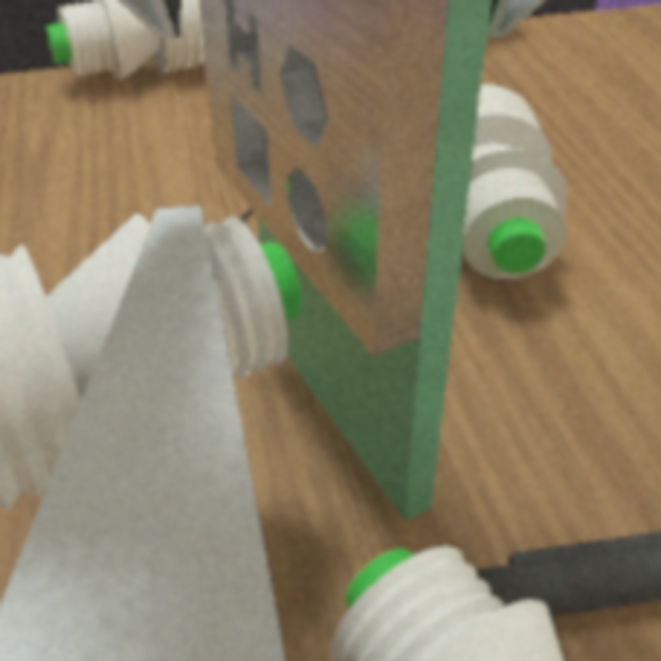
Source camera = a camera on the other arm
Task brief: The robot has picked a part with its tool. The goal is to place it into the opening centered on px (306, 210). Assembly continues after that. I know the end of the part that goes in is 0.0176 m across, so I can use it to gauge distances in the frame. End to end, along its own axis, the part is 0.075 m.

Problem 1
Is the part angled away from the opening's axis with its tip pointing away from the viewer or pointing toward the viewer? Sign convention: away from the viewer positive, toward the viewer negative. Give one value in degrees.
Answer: 0.0

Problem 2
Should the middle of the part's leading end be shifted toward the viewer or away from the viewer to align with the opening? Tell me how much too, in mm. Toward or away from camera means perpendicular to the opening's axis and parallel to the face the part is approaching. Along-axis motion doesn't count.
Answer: 5.9 mm toward

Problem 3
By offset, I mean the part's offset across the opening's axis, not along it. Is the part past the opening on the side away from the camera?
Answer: Yes
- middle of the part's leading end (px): (284, 279)
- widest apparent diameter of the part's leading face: 76 px
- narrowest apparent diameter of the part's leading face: 24 px
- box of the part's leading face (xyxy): [268, 243, 301, 315]
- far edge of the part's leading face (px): (273, 282)
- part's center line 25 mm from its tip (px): (176, 317)
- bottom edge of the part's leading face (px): (296, 315)
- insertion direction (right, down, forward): [0.88, -0.29, 0.38]
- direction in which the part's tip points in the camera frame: [0.88, -0.29, 0.38]
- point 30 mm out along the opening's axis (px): (174, 251)
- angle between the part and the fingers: 69.1 deg
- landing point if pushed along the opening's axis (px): (315, 269)
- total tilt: 0.0 deg
